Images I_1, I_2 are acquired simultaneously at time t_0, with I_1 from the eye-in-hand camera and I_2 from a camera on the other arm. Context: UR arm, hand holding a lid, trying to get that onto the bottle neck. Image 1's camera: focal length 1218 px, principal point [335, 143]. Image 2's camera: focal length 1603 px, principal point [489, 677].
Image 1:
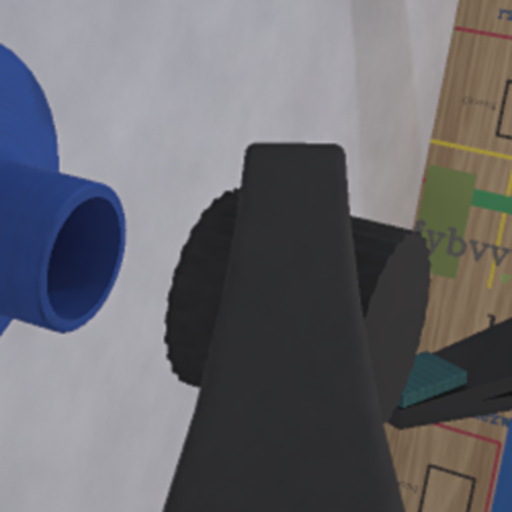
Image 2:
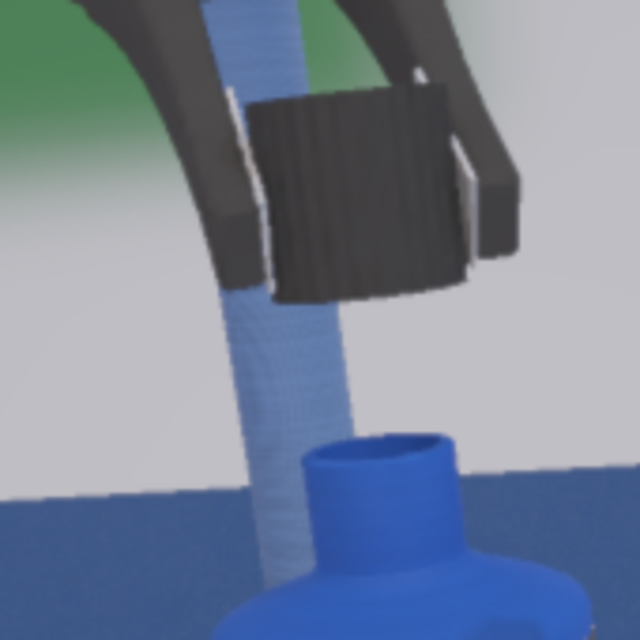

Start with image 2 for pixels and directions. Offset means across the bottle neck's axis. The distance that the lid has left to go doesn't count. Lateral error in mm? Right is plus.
1.5 mm
